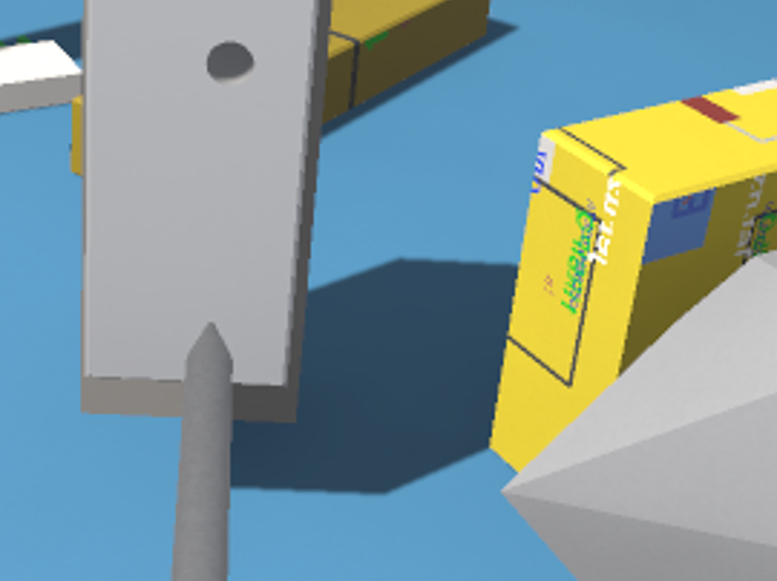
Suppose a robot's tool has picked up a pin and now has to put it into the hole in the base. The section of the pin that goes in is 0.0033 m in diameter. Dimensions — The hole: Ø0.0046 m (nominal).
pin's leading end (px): [211, 324]
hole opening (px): [230, 64]
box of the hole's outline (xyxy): [206, 41, 254, 85]
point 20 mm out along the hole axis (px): [224, 156]
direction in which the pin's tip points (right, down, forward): [-0.04, -0.47, 0.88]
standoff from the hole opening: 42.7 mm
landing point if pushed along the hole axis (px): [226, 85]

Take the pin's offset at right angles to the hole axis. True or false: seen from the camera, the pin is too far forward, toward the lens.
False

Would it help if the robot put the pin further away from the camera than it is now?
No
